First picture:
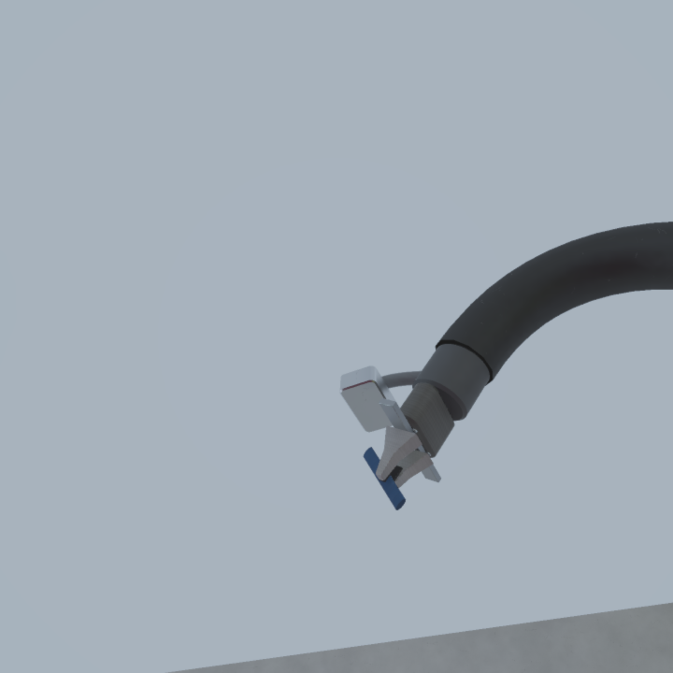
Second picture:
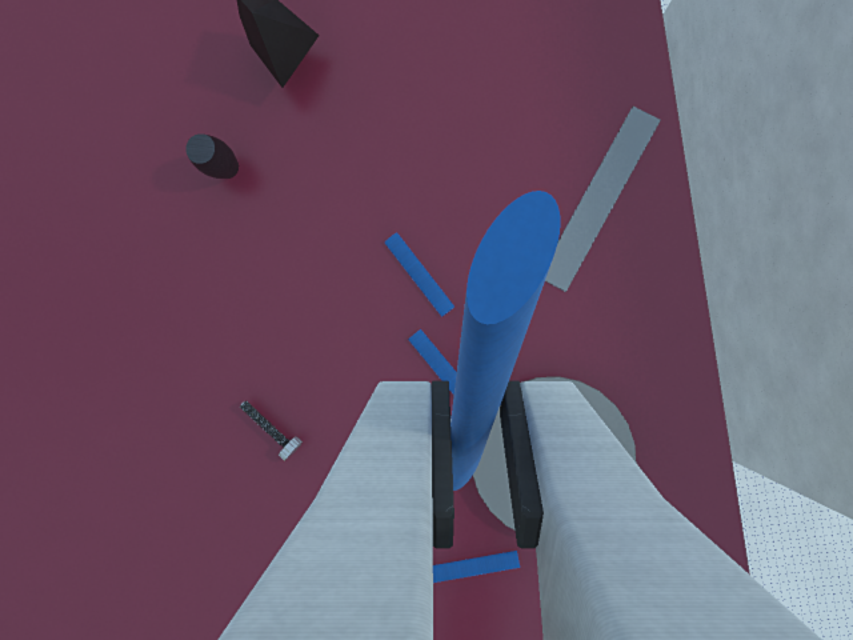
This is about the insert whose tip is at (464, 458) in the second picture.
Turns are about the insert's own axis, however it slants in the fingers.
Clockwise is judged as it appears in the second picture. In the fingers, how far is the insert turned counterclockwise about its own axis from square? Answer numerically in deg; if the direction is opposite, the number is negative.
-26
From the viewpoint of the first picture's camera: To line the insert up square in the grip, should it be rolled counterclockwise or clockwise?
clockwise
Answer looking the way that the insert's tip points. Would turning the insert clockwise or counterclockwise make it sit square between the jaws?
counterclockwise
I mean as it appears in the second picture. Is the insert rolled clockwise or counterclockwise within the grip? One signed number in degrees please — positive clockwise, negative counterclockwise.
26
